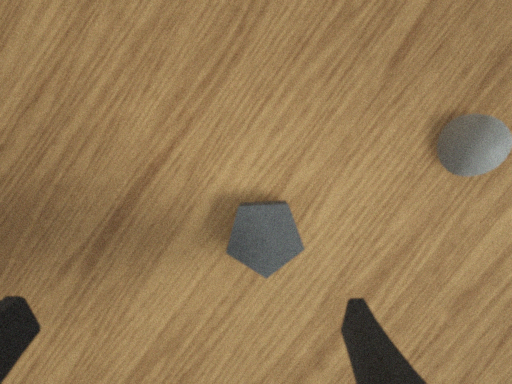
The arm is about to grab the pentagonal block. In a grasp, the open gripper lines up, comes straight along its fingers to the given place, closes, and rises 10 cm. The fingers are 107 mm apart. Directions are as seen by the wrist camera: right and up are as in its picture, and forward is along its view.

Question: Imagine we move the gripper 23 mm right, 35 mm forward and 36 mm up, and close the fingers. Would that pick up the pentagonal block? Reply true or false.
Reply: true
